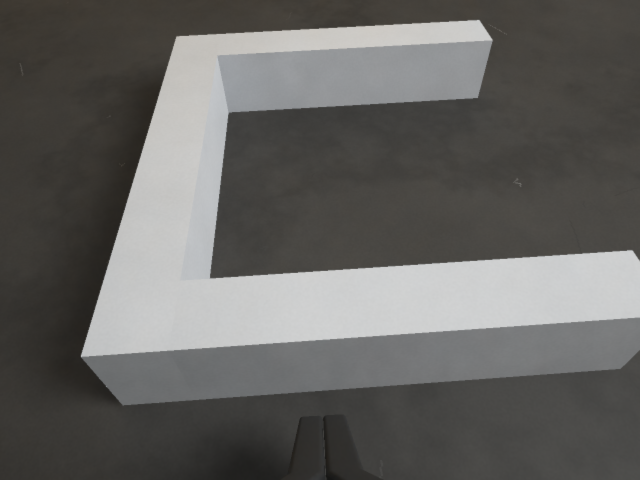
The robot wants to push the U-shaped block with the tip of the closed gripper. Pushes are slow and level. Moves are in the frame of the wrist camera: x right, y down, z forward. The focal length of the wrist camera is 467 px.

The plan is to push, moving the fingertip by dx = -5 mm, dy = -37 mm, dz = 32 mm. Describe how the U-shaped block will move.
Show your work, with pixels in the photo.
The push goes from (324, 457) to (307, 285).
In the photo, it goes mostly up.
The center of mass is at (297, 166).
The push's line passes through the center of mass.
Pushing up, through the center of mass, slides it with almost no turn.
Answer: It slides along with almost no turn.

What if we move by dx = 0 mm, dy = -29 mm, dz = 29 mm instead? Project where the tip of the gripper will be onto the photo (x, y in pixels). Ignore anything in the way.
(323, 311)
